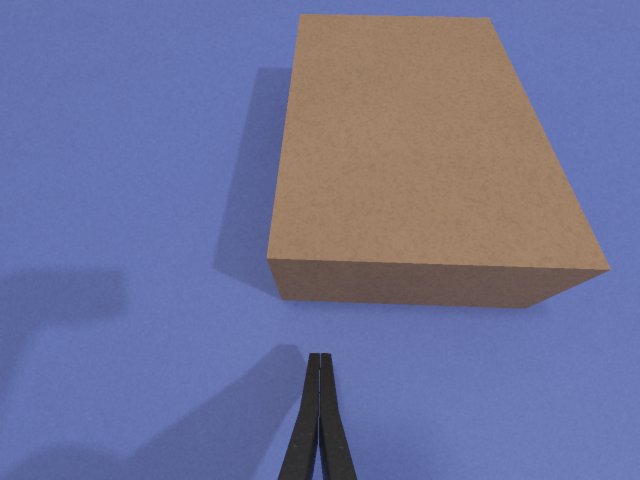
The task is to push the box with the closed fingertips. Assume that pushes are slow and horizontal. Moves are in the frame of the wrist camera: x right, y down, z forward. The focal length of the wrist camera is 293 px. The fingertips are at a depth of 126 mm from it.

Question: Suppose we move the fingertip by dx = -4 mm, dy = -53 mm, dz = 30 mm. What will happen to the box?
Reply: It slides, and turns clockwise by about 10° (seen from above).
